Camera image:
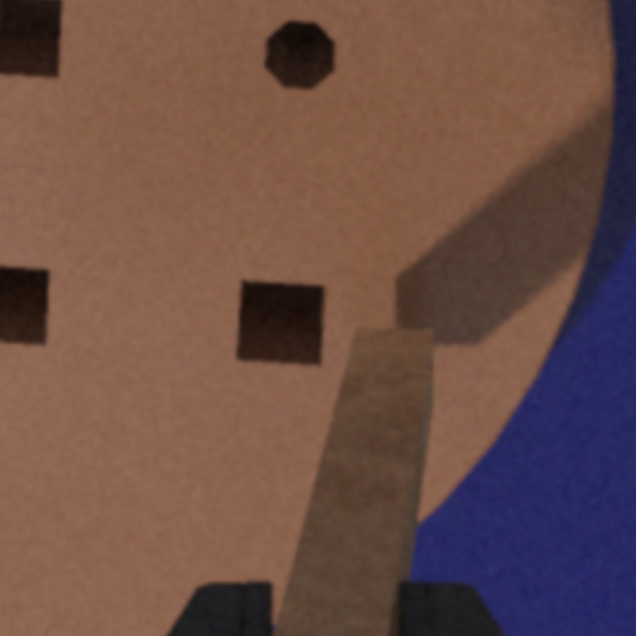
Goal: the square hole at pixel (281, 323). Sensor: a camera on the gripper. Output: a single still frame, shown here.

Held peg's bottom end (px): (395, 365)
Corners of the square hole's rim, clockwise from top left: (240, 279), (327, 285), (321, 366), (235, 360)
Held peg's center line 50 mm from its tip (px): (349, 592)
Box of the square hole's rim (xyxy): [235, 279, 327, 366]
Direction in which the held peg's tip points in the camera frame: [0.10, -0.10, 0.99]
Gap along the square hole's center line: 7 mm
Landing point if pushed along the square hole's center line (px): (393, 338)

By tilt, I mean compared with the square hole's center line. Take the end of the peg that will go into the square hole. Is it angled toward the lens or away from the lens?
Away from the lens

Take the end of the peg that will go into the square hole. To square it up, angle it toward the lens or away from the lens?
Toward the lens

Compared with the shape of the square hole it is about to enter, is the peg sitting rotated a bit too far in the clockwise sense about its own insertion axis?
No

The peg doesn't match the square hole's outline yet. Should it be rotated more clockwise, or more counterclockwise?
It should be rotated more clockwise.

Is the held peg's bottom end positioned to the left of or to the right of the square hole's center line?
Right

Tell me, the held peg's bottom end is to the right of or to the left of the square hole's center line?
Right

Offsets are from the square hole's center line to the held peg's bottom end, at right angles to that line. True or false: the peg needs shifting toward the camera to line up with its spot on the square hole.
True

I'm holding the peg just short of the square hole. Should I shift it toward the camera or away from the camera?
I should shift it toward the camera.
